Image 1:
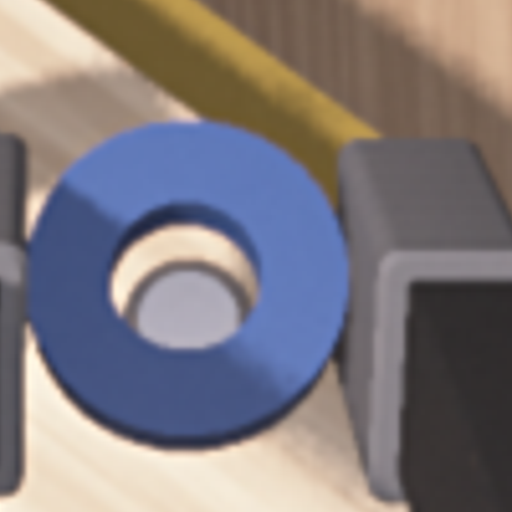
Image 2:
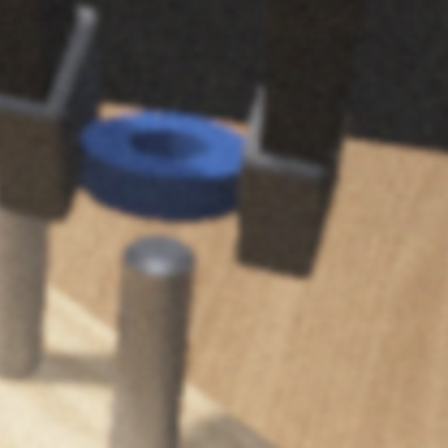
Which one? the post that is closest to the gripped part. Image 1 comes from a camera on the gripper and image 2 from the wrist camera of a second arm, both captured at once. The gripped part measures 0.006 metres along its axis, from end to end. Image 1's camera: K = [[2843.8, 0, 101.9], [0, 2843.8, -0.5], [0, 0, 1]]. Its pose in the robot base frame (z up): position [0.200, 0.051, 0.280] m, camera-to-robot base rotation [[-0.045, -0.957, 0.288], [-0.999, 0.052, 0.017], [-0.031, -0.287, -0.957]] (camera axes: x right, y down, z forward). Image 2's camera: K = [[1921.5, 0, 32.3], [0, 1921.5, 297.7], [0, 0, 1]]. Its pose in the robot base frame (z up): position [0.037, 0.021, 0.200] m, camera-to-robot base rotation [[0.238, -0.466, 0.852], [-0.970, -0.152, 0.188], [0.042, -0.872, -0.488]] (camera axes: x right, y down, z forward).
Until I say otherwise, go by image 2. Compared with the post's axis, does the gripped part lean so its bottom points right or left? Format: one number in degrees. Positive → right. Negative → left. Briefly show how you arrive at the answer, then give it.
Bottom at (163, 189)
10 mm back along its center line: (172, 107)
If it were straight, that would be at (170, 109)
The difference has a component of 2.4 px right
At about 9.0 px/mm, that's 2.4 / 9.0 = 0.3 mm
Its top leans asin(0.3 / 10) = 2° that way, so its bottom points left
So: -2

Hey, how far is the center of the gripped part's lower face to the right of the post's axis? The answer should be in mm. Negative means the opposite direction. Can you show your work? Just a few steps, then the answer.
Bottom at (163, 189), post at (160, 247)
Gap along the axis ≈ 7.3 mm
Pushed straight on, it lands at (158, 246)
Its miss has a component of 1.6 px left
Scale that way ≈ 8.67 px/mm
Offset = 1.6 / 8.67 = 0.2 mm
So: -0.2
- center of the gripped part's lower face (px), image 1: (184, 298)
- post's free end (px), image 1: (188, 320)
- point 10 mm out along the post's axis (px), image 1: (188, 291)
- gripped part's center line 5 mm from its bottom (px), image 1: (185, 277)
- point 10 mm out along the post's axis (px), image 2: (166, 169)
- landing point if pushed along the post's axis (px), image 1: (185, 319)
